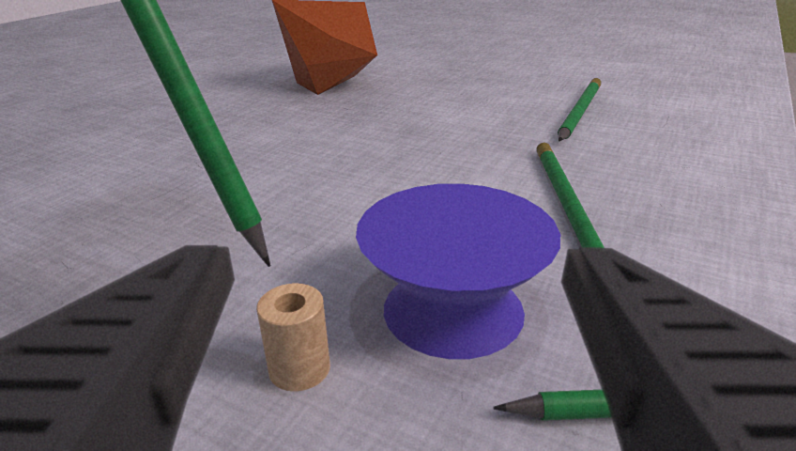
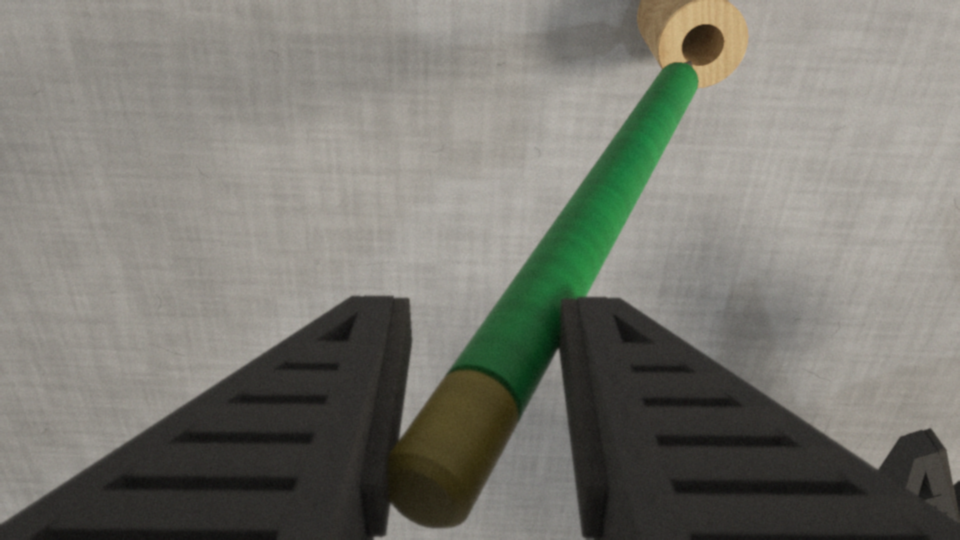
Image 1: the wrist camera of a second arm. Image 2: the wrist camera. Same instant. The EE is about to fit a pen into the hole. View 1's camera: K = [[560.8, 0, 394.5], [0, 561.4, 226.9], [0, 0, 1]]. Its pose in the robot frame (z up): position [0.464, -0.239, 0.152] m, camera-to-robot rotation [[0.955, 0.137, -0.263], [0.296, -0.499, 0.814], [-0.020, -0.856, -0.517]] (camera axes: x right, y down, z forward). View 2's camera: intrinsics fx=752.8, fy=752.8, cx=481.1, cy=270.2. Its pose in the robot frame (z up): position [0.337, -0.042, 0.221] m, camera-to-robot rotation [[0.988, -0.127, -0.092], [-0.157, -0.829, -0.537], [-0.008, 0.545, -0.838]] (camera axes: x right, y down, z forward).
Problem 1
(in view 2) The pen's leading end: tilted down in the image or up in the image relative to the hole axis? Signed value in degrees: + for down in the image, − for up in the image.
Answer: 1

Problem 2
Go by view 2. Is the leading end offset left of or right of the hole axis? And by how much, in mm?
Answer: Left, 6 mm

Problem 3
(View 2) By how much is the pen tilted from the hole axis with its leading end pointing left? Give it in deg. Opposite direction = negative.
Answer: -22

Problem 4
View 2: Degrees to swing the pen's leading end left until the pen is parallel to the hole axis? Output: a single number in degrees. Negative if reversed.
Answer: 22
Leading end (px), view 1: [269, 266]
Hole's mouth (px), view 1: [289, 302]
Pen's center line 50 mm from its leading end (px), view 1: [200, 126]
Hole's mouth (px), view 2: [702, 45]
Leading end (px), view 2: [689, 62]
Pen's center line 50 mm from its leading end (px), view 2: [643, 136]
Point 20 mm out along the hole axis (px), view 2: [723, 70]
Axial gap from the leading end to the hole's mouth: 13 mm
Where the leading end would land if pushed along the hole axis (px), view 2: [677, 45]
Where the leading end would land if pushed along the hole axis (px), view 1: [274, 298]
